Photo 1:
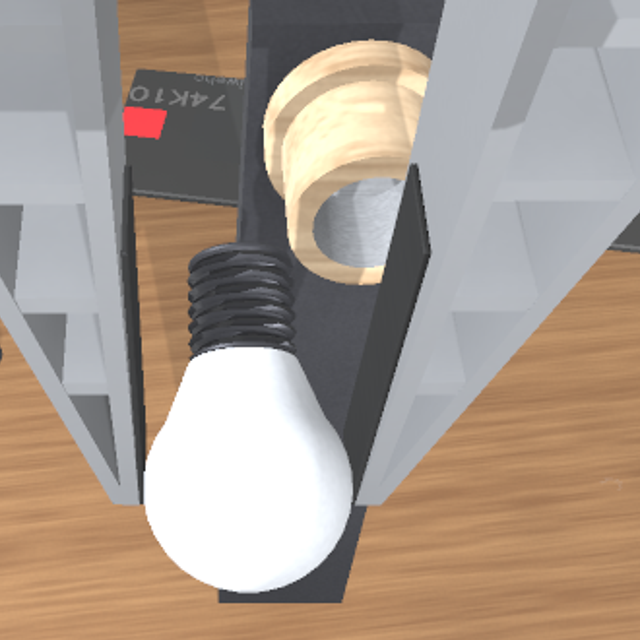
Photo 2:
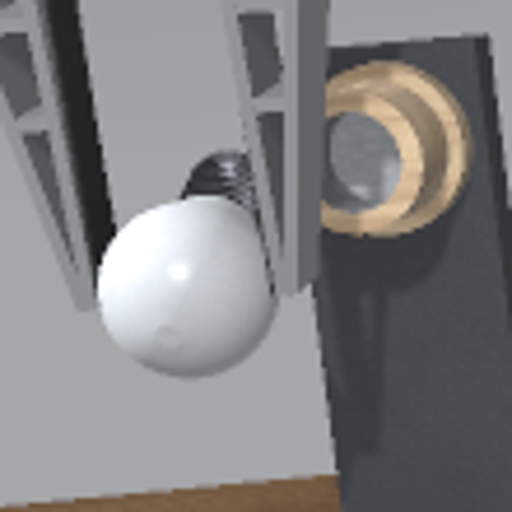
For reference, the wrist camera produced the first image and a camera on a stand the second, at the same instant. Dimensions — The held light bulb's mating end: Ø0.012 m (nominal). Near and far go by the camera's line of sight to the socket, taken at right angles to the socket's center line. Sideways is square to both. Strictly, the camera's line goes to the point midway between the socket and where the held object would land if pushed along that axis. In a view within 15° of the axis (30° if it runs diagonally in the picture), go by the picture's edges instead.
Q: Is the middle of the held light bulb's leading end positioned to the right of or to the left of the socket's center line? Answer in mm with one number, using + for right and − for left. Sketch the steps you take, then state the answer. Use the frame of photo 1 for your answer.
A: Leading end at (239, 262), socket at (372, 224)
Gap along the axis ≈ 4.1 mm
Pushed straight in, it lands at (238, 236)
Its miss has a component of 134.3 px left
Scale that way ≈ 8.96 px/mm
Offset = 134.3 / 8.96 = 15.0 mm
Answer: -15.0
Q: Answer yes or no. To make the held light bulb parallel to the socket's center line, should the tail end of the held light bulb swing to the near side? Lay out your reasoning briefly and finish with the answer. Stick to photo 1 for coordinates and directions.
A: If it were straight, the held light bulb would be seen about 44° from end-on
It's seen about 67° from end-on
Its tail end leans 67 - 44 = 23° to the far side, so its leading end points to the near side
Answer: Yes
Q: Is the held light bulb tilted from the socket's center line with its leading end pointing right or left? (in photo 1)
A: Right
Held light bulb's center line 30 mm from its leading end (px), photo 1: (248, 527)
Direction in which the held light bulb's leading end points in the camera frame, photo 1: [-0.01, -0.98, 0.22]
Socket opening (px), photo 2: (352, 162)
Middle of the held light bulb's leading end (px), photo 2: (234, 188)
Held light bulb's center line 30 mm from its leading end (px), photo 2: (181, 308)
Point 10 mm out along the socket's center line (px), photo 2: (330, 172)
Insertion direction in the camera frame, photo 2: [0.10, -0.21, 0.97]
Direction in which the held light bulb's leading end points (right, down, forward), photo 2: [0.04, -0.57, 0.82]
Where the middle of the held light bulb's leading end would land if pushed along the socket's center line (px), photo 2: (244, 184)
